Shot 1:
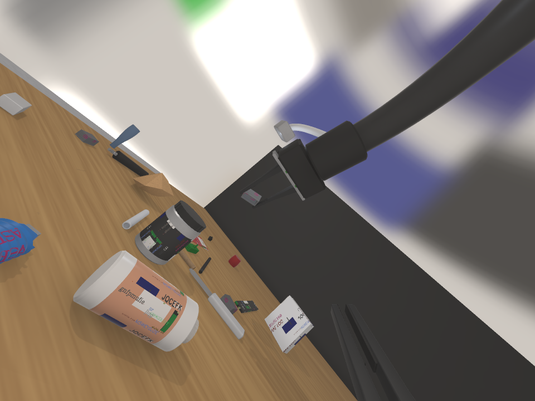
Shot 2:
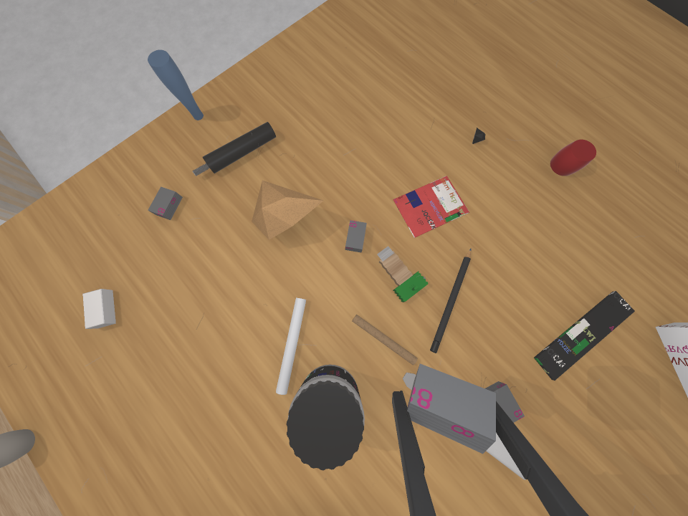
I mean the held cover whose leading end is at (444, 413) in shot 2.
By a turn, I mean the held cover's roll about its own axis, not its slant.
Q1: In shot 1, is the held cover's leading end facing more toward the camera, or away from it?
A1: toward
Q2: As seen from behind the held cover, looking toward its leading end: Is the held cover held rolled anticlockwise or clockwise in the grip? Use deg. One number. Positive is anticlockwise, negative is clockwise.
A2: -25
